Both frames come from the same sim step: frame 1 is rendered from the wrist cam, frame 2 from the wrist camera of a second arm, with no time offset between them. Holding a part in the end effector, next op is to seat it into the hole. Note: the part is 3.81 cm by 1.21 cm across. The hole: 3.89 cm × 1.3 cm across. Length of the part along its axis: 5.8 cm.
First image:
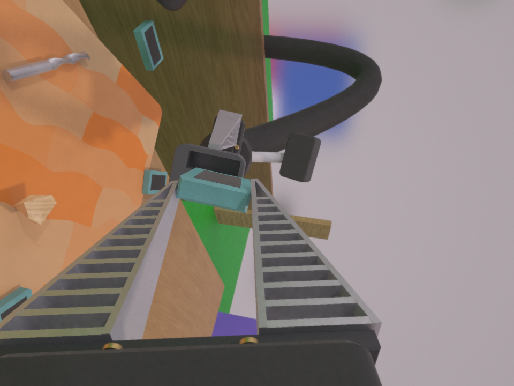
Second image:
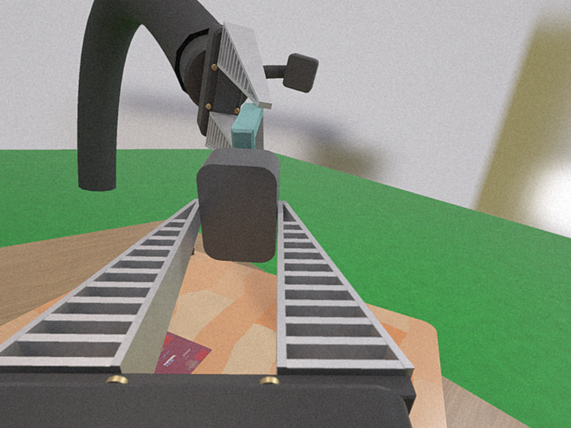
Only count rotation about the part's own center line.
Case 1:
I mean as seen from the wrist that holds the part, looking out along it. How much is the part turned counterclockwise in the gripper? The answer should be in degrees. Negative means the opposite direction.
-14.2
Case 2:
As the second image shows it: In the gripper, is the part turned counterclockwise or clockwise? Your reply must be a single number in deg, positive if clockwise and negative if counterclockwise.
-14.2
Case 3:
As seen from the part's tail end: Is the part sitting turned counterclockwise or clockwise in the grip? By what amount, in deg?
14.2 deg clockwise
